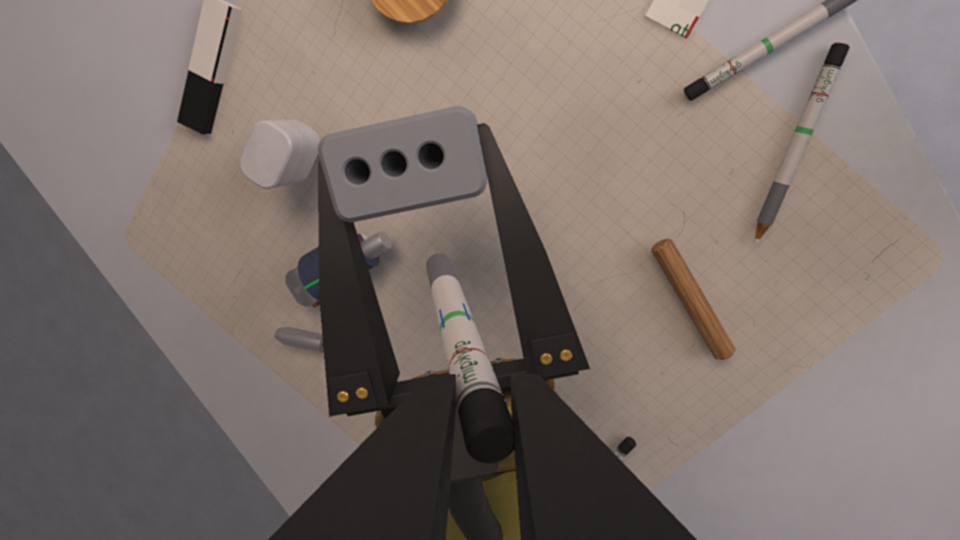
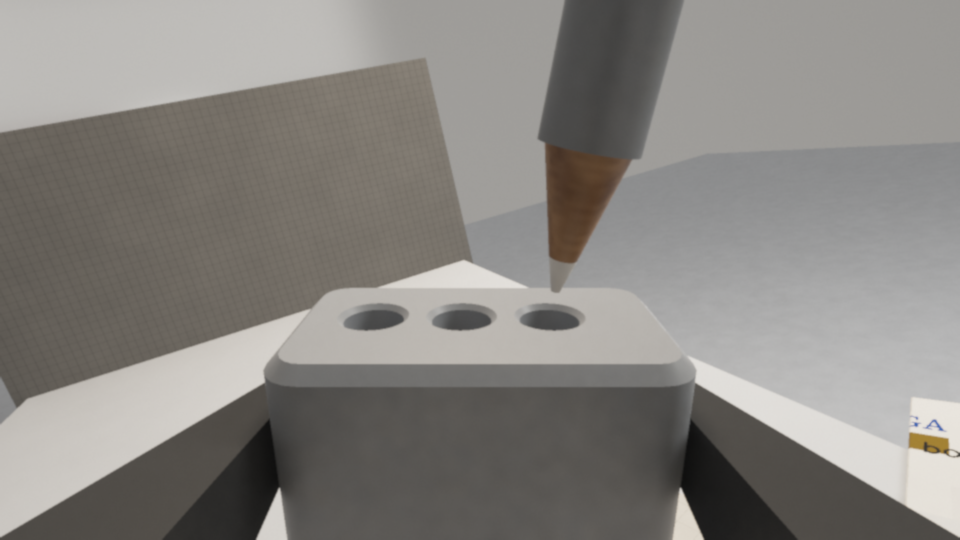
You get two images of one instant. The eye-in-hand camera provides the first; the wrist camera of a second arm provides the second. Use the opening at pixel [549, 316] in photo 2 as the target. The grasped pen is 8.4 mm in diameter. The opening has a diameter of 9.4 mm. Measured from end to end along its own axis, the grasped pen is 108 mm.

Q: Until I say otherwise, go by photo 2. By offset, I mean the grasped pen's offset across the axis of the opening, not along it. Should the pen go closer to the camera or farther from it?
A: Farther

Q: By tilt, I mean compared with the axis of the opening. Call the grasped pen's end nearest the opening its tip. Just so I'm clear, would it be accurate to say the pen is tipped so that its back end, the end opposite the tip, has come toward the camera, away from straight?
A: Yes

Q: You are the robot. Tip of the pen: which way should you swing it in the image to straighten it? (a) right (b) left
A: a

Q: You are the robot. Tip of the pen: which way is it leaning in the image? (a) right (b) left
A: b
